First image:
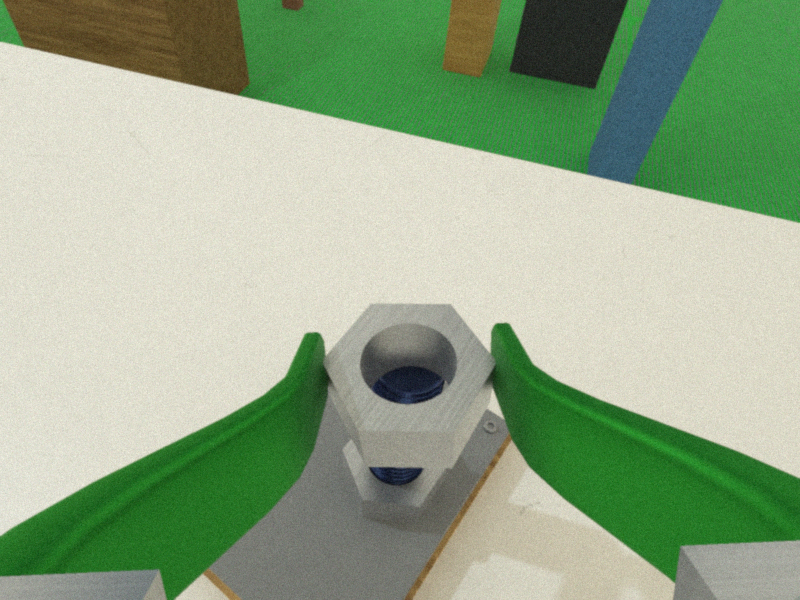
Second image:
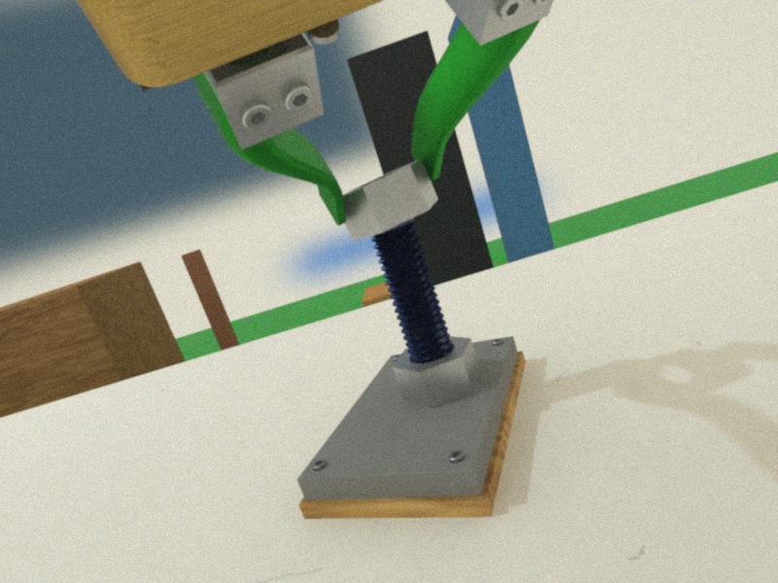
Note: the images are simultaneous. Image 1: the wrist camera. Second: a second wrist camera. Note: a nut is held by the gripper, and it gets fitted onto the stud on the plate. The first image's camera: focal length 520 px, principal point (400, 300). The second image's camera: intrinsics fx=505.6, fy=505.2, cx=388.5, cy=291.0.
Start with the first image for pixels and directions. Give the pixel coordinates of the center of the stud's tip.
(411, 359)

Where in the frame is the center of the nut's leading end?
(410, 402)

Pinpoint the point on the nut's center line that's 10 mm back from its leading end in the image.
(409, 373)

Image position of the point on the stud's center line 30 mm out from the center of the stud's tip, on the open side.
(427, 254)

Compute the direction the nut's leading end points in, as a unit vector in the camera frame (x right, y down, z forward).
[0.04, 0.66, 0.75]

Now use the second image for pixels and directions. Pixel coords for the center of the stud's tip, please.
(390, 224)

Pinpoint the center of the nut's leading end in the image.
(396, 220)

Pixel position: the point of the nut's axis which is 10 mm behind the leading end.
(382, 190)

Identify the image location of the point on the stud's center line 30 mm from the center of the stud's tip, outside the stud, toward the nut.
(361, 133)

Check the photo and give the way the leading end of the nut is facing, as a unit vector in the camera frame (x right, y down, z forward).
[0.41, 0.88, 0.24]

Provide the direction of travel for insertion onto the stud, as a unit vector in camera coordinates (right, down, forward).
[0.31, 0.92, 0.23]

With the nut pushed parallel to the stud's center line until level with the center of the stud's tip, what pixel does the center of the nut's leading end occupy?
(398, 225)

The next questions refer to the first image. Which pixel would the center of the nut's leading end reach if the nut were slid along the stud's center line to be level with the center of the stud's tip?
(409, 407)

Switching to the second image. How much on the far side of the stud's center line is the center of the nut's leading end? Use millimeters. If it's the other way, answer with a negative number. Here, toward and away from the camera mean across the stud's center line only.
-10.8

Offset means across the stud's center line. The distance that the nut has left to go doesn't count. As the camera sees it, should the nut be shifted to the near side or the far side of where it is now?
the far side

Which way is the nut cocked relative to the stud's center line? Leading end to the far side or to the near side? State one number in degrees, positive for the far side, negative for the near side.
1

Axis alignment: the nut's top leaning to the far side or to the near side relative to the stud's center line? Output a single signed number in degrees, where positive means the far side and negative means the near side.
-1

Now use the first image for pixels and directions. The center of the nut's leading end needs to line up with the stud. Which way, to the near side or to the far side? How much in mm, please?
Far side, 11.0 mm
